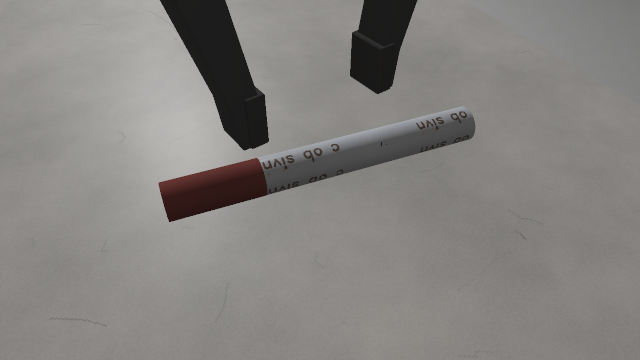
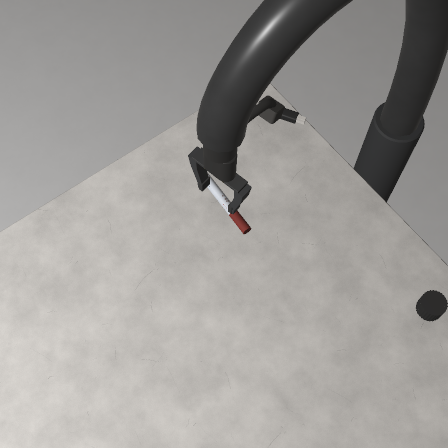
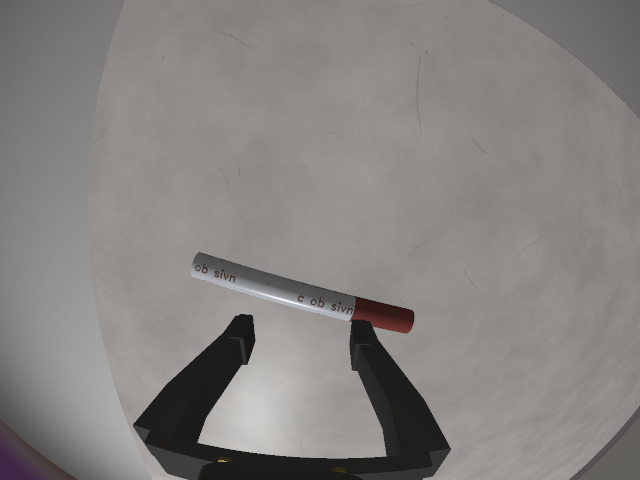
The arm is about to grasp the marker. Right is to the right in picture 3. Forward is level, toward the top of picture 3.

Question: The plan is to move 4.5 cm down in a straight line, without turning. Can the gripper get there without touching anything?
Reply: No.
